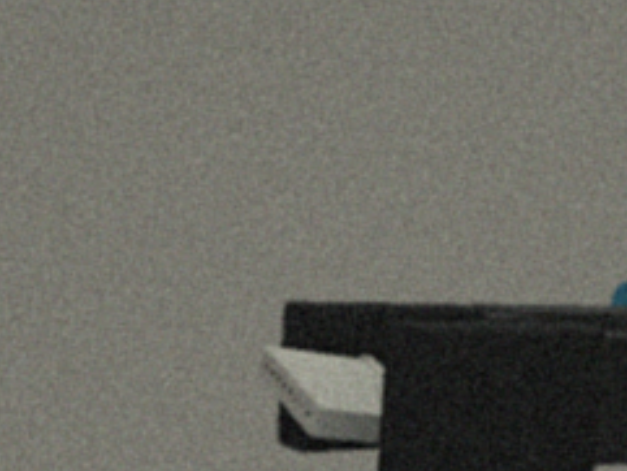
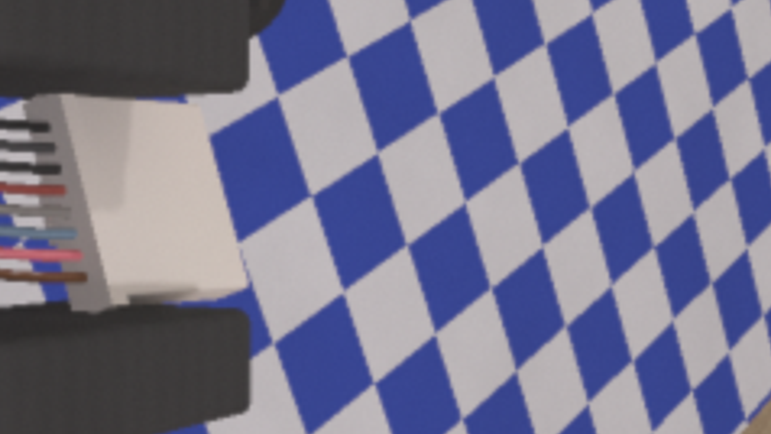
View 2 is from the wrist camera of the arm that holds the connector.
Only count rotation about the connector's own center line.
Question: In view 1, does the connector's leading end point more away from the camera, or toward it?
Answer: toward
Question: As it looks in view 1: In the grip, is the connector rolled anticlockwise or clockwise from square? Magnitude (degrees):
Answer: 19° clockwise
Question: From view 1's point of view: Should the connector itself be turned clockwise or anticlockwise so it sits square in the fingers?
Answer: anticlockwise
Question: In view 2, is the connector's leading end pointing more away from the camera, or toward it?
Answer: away
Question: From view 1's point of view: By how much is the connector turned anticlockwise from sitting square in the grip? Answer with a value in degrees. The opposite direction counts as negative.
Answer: -19
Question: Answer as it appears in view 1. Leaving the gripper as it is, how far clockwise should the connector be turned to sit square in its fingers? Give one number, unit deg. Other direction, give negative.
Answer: -19
